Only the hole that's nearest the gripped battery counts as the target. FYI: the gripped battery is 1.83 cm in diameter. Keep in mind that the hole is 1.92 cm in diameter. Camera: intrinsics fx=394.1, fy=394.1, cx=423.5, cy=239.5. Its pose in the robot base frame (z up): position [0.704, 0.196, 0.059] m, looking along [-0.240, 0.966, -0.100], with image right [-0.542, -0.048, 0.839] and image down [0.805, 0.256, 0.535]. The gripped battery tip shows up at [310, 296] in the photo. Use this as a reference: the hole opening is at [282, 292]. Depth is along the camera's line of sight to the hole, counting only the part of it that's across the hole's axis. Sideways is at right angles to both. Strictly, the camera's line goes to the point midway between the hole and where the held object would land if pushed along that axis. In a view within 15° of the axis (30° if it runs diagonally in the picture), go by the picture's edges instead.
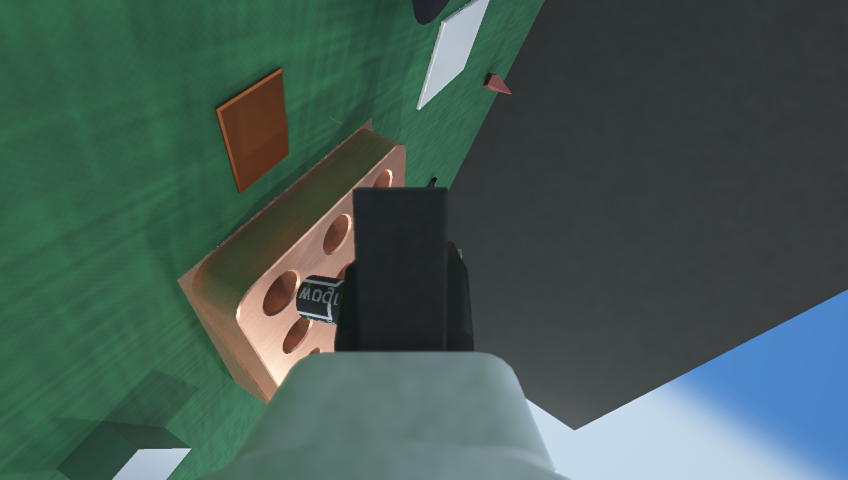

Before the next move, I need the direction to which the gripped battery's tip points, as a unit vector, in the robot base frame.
[0.33, 0.41, -0.85]
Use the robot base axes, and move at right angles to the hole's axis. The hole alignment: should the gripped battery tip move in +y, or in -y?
-y
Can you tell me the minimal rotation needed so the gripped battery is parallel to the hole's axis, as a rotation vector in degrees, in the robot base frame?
[-14, 15, 2]
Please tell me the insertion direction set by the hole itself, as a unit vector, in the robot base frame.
[0.08, 0.19, -0.98]
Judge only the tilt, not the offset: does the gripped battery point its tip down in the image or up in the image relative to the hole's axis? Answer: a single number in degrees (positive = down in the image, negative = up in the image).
+14.6
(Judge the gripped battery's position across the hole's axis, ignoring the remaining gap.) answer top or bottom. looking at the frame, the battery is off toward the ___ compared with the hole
top
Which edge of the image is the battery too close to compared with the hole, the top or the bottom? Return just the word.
top
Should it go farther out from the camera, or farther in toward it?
Farther in toward the camera, 5.4 mm.
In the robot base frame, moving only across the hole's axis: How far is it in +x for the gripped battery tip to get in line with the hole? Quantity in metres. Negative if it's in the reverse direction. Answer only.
+0.0043
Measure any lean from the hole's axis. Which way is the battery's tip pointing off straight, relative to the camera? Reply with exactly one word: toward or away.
away
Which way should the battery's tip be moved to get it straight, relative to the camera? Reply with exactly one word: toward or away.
toward
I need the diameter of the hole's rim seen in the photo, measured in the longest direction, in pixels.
49
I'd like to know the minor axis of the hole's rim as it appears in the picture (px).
23
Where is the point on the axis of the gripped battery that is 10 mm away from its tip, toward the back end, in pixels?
[330, 300]
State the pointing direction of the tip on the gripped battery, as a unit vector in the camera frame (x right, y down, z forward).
[-0.91, -0.09, 0.41]
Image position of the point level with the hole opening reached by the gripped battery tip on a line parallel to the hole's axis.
[293, 287]
